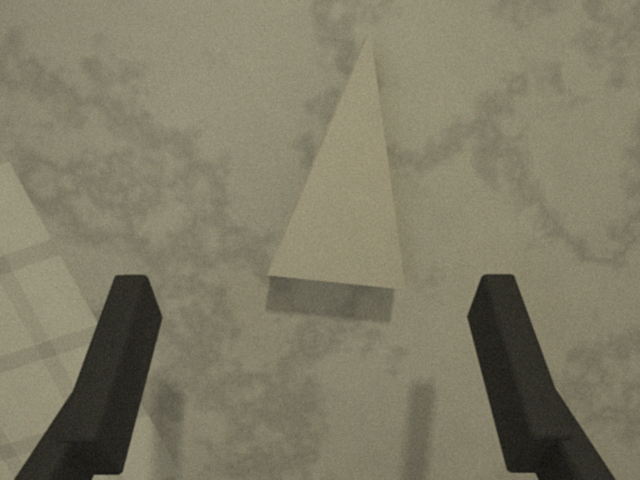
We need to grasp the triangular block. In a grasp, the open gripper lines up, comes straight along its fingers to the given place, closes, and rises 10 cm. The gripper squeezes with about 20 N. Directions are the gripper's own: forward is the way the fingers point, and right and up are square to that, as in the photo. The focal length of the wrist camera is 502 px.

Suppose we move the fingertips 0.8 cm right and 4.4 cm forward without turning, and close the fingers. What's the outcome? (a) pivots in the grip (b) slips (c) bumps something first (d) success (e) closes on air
d
